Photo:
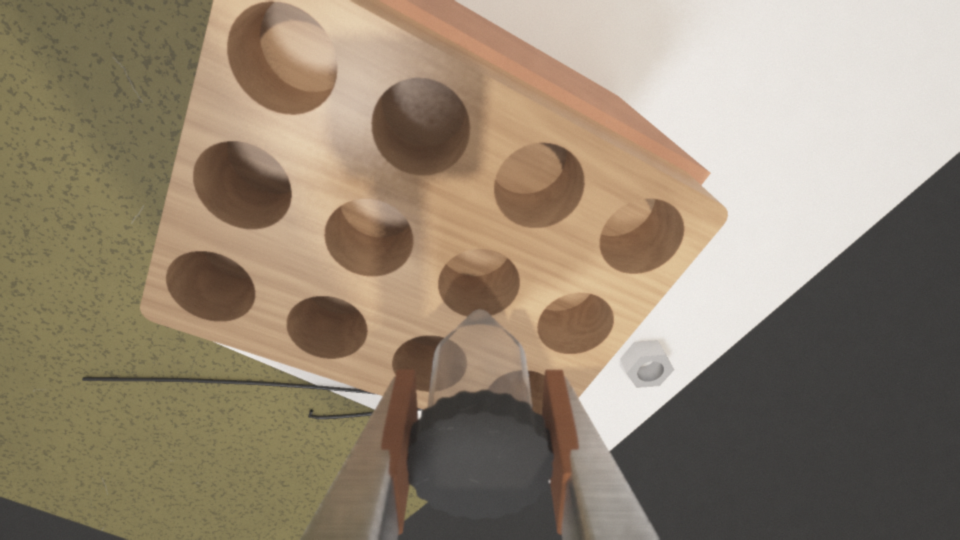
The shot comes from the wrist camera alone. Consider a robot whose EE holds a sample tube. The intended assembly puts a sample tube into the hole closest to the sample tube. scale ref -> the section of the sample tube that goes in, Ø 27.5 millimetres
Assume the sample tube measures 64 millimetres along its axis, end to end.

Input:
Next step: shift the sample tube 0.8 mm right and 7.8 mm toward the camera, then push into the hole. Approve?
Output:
Not yet. Tilt the sample tube's tail end 2.8° right and 4.6° away from the camera, pivoting on its tip. Then make that move, and push it straight in.
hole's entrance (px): (479, 284)
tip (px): (479, 318)
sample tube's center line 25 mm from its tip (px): (479, 364)
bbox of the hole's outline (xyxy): [438, 248, 519, 317]
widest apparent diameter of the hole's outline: 82 px
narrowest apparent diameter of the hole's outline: 68 px
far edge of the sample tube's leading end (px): (480, 326)
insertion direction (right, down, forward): [-0.06, -0.52, 0.85]
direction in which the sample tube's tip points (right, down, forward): [0.00, -0.46, 0.89]
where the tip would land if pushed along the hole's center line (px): (478, 303)
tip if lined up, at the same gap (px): (480, 299)
